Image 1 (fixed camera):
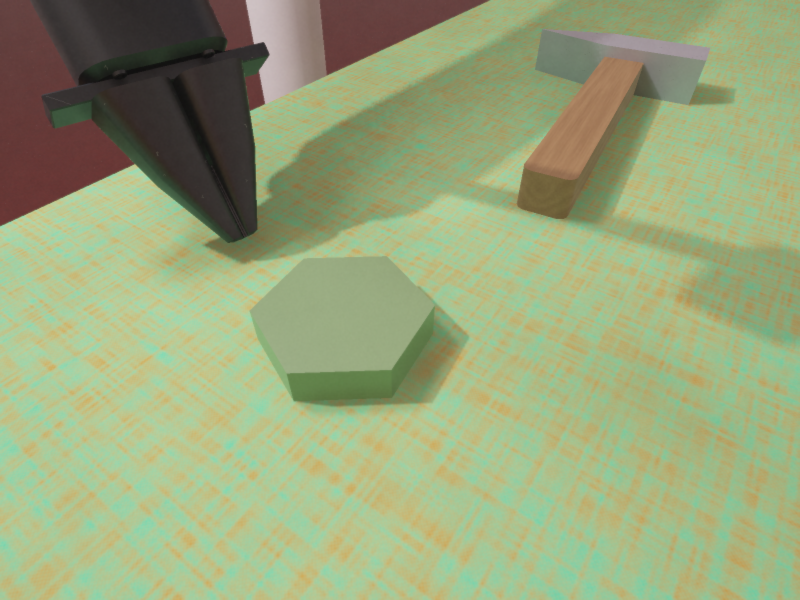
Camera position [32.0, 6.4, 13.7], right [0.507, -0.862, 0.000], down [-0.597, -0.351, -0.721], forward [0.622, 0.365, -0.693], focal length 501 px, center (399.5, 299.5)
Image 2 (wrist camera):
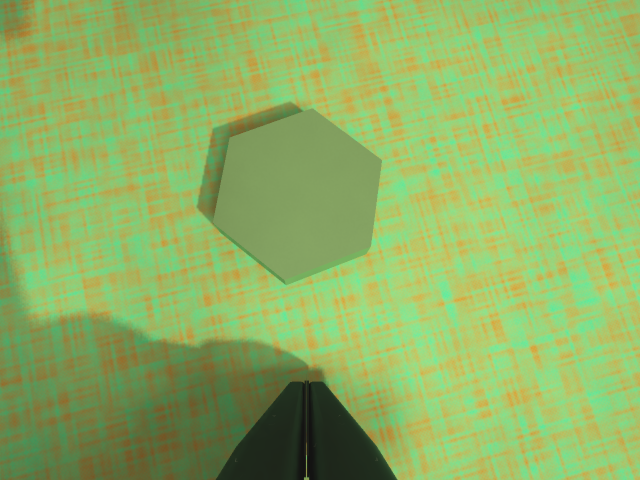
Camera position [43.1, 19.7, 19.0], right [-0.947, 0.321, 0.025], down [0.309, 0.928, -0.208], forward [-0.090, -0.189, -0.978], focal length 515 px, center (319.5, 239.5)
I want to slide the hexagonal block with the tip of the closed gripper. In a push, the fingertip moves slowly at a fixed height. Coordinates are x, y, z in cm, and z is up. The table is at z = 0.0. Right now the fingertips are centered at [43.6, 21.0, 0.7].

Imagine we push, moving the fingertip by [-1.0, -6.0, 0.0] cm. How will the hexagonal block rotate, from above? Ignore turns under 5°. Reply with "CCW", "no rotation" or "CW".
CW

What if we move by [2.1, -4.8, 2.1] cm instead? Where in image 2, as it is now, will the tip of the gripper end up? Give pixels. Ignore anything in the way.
[195, 267]
